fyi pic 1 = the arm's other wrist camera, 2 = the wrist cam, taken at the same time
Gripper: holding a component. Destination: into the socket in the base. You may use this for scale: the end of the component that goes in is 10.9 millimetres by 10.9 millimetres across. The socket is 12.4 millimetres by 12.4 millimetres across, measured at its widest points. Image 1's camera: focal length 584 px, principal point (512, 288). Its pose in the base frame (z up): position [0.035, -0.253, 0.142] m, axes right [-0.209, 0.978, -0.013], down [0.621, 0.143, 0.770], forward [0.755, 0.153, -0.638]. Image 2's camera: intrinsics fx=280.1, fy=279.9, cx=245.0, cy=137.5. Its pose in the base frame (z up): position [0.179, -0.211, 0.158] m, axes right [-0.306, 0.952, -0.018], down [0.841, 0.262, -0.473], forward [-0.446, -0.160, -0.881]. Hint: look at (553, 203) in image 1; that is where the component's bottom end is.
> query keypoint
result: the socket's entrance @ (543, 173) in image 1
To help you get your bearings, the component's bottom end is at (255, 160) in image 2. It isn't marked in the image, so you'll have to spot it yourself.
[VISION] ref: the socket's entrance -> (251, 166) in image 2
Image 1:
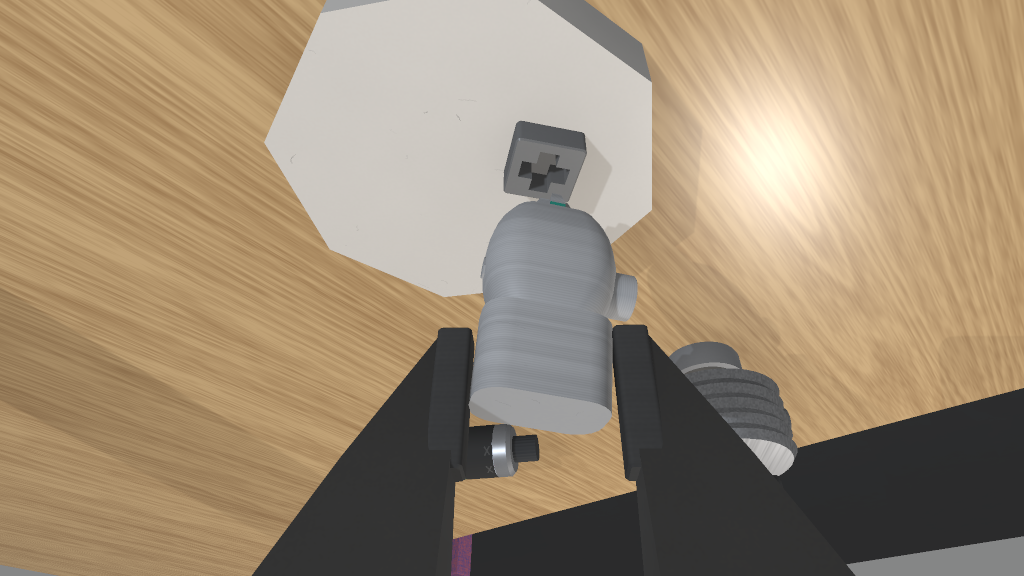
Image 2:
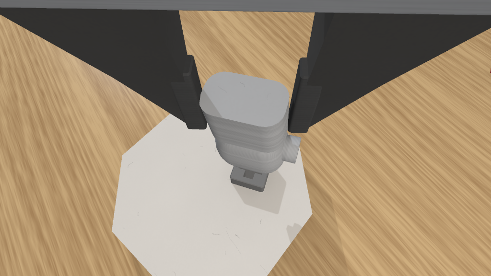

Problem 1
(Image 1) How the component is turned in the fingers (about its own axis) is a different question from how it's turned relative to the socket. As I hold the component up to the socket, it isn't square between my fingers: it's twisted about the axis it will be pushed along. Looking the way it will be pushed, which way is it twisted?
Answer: Clockwise

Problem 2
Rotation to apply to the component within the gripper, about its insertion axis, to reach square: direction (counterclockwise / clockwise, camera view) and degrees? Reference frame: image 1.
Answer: counterclockwise, 14°

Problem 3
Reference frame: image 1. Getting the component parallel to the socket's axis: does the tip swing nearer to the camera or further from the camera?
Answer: Further

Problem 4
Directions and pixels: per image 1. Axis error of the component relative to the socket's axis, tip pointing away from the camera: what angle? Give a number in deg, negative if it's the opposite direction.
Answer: -4

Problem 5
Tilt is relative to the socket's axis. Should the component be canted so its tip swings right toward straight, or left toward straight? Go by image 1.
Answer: Left

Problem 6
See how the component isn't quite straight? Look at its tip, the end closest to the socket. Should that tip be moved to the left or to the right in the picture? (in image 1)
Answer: Left

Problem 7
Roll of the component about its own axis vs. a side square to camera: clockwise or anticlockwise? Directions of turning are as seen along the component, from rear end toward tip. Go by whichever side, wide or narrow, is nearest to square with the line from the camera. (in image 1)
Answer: Clockwise
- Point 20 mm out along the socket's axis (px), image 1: (545, 228)
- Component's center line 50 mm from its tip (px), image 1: (540, 391)
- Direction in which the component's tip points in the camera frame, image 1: [0.09, -0.81, 0.58]
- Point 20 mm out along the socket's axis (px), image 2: (251, 149)
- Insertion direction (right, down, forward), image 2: [0.02, 0.47, 0.88]
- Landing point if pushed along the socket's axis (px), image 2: (255, 168)
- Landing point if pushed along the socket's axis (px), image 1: (551, 175)

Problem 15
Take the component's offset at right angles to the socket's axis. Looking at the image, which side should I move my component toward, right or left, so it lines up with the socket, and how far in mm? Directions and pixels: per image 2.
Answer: Left, 2 mm

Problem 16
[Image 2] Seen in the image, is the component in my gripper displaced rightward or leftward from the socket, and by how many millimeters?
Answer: Rightward, 2 mm
